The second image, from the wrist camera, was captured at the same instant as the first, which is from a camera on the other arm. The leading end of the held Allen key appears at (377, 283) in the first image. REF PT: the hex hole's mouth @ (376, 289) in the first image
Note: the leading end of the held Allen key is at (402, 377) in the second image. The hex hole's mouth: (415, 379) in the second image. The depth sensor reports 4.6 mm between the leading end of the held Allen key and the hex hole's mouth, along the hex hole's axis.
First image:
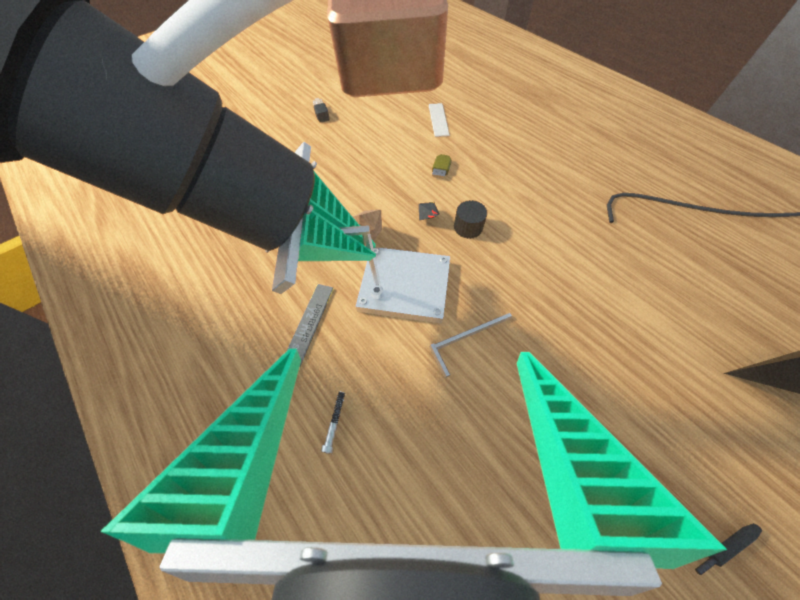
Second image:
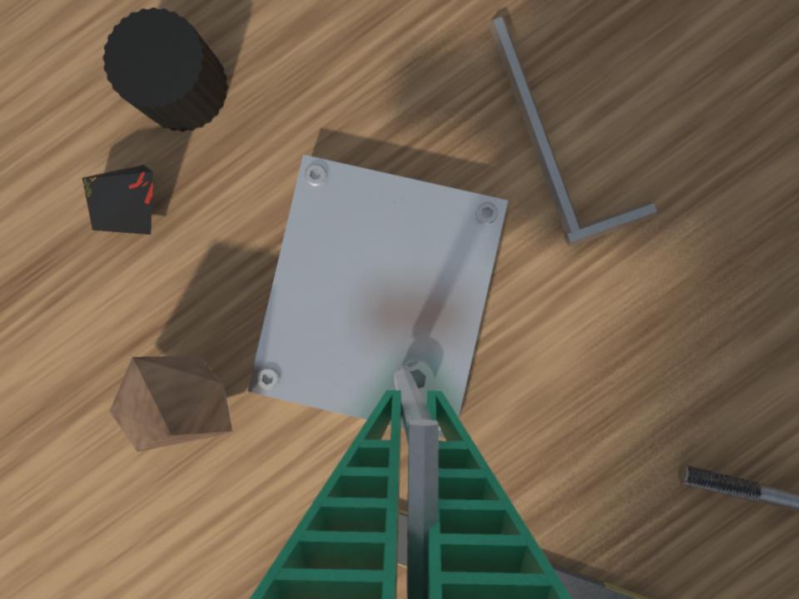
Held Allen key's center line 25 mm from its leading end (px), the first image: (373, 268)
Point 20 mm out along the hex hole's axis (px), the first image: (374, 277)
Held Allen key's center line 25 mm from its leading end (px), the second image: (407, 391)
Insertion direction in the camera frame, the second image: [0.03, 0.02, 1.00]
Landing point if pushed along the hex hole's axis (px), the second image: (402, 375)
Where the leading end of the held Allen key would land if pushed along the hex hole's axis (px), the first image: (377, 285)
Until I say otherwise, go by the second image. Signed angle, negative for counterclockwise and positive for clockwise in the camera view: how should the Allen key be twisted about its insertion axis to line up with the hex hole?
12°
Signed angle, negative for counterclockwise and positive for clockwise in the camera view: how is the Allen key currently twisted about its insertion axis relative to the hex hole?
-12°
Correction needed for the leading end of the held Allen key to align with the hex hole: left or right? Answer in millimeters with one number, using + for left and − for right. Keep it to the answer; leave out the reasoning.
-3.8
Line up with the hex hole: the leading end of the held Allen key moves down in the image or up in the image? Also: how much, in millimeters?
1.1 mm down
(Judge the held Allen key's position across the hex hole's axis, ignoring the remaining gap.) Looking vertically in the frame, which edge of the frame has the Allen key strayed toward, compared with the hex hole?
The top edge
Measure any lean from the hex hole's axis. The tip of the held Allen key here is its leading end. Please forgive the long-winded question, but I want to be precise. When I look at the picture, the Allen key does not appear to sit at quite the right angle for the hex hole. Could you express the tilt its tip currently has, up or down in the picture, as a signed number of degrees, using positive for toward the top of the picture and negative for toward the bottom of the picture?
+2°
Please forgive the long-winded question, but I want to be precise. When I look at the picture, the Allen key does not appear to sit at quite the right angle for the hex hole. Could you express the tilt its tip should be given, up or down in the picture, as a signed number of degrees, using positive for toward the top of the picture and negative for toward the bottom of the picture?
-2°
